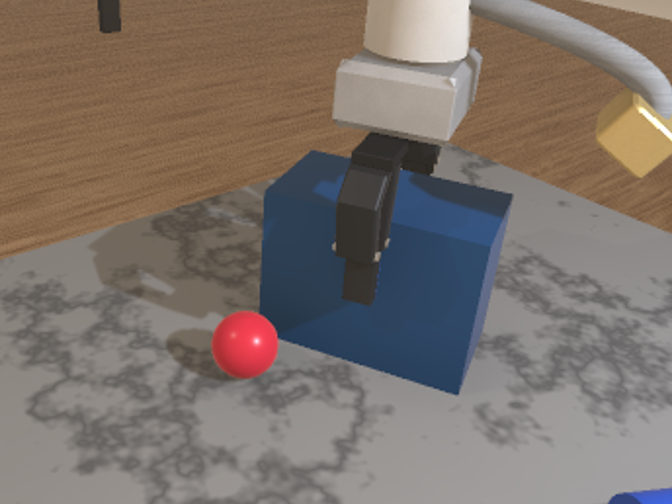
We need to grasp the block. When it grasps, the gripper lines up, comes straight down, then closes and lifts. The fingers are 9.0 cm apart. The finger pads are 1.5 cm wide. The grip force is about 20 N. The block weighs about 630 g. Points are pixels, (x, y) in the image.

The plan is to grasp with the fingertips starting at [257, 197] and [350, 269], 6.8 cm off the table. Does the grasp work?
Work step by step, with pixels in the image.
Way in: clear.
The fingers overlap it by 2.3 cm from their tips.
They meet a corner or a slope.
That's too steep for friction to hold.
Answer: No.
